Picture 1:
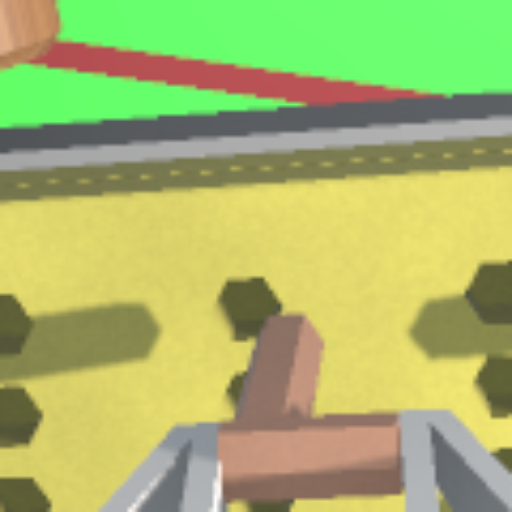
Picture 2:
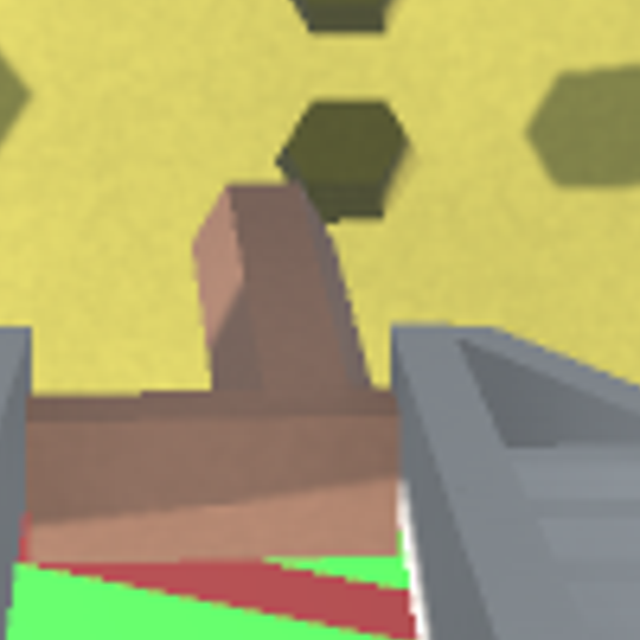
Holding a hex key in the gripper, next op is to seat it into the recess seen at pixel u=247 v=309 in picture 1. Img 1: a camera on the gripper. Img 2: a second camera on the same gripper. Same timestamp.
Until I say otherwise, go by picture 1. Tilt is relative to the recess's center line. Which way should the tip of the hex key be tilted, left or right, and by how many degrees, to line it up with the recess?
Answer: Left, 2 degrees

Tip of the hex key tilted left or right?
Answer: Right

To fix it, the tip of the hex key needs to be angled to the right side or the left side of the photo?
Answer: It needs to be angled to the left side.

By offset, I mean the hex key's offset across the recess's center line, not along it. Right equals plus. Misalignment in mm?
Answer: 4 mm

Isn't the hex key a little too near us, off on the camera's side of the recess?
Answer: Yes
